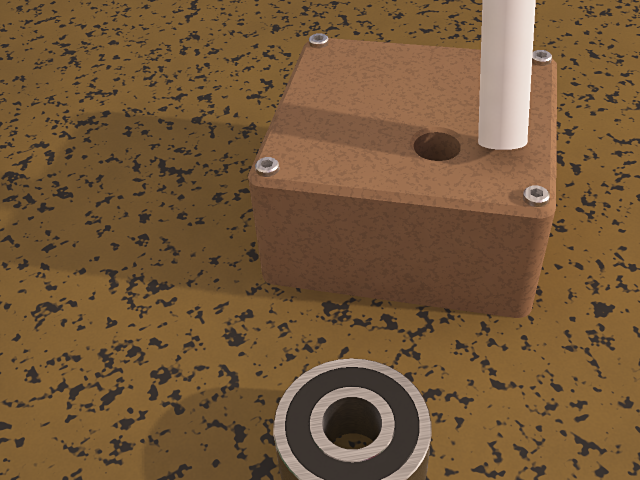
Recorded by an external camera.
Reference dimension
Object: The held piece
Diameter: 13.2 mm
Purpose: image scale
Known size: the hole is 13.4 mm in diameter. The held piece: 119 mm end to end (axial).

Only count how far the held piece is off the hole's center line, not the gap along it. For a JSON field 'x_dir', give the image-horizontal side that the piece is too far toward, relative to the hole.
right
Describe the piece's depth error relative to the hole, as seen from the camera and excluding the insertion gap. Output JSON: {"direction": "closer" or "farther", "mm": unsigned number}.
{"direction": "closer", "mm": 1.8}
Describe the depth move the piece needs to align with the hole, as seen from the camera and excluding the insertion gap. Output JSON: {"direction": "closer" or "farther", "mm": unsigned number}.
{"direction": "farther", "mm": 1.8}
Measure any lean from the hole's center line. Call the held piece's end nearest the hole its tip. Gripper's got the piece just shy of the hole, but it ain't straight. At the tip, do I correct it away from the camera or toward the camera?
Away
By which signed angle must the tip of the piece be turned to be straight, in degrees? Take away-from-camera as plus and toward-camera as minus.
+20.4°
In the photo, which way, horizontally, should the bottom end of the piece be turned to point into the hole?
Left
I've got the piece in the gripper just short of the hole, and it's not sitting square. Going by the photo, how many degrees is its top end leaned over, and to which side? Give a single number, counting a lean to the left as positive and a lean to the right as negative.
5.1°
